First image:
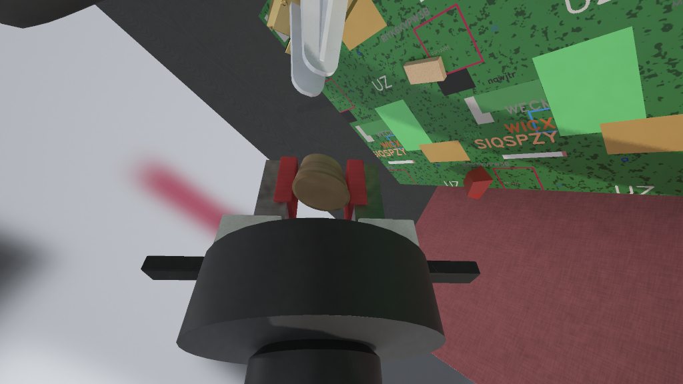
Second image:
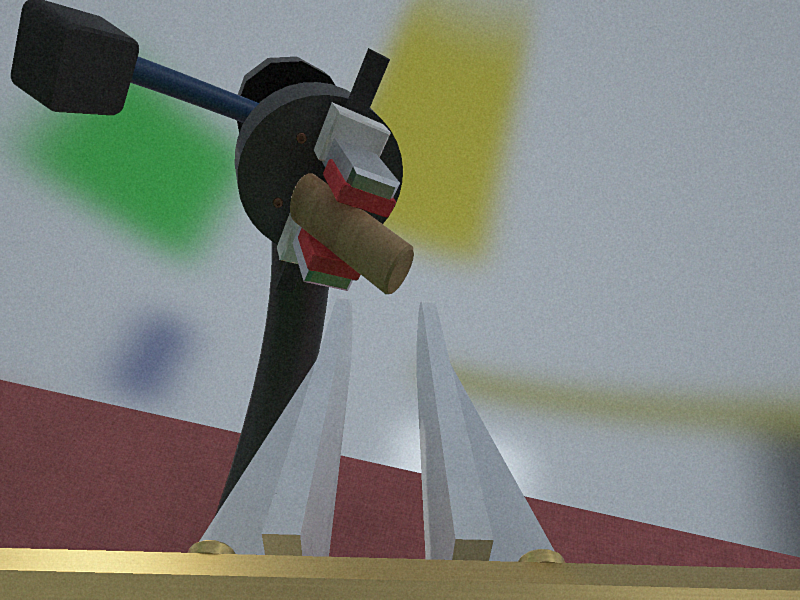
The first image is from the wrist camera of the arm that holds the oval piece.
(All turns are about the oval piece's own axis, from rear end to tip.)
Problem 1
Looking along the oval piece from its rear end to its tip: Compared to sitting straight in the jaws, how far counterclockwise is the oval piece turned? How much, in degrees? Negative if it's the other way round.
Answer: -16

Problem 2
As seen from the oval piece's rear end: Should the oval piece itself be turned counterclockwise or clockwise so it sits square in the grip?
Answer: Counterclockwise
